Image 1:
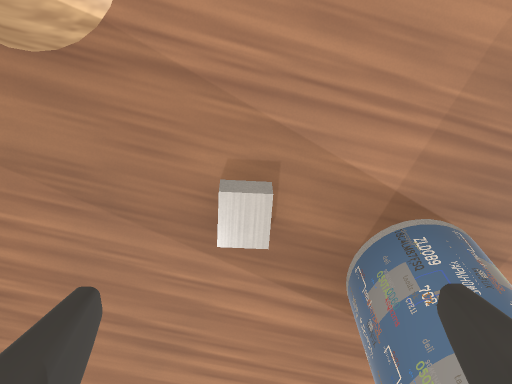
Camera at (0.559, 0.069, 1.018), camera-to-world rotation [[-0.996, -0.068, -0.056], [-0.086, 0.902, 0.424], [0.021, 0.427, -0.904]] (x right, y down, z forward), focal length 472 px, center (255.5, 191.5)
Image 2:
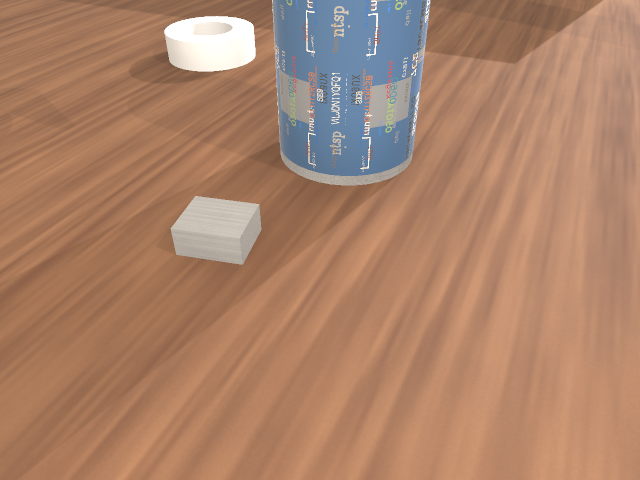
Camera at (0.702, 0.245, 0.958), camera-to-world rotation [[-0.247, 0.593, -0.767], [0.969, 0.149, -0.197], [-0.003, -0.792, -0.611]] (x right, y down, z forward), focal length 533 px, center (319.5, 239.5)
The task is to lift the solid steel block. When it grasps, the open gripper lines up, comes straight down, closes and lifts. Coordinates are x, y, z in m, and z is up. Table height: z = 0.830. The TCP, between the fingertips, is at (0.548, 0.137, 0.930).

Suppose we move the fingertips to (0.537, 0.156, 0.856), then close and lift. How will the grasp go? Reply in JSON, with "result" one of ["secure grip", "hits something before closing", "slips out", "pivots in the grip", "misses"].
{"result": "misses"}
